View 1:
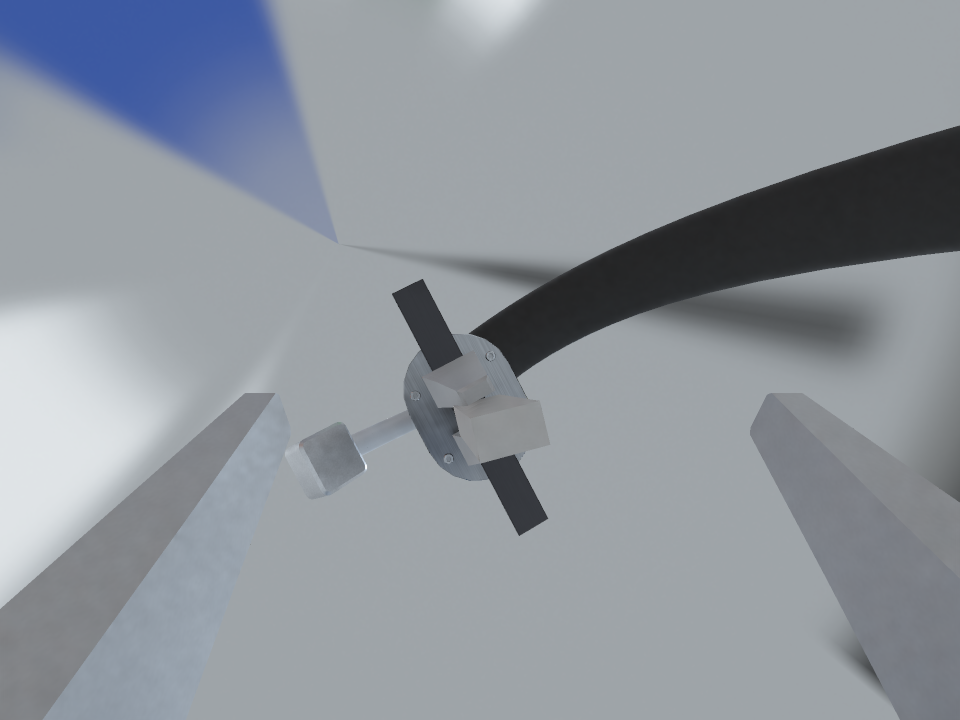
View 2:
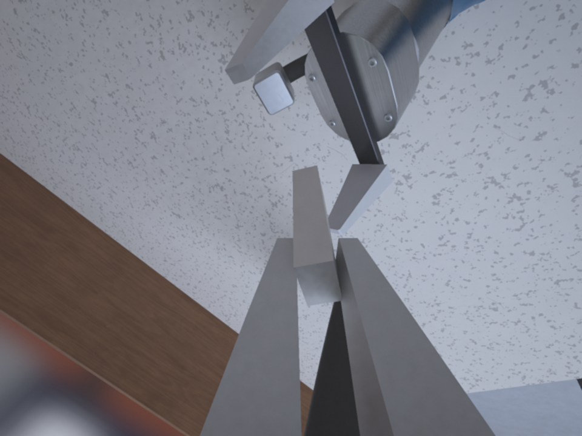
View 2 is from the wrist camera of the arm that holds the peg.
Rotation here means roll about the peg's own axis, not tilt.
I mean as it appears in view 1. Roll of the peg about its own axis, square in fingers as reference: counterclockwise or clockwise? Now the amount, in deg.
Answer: 14° clockwise
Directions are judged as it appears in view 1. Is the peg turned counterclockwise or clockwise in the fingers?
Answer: clockwise
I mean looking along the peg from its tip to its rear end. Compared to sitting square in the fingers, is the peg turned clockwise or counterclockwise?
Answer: clockwise
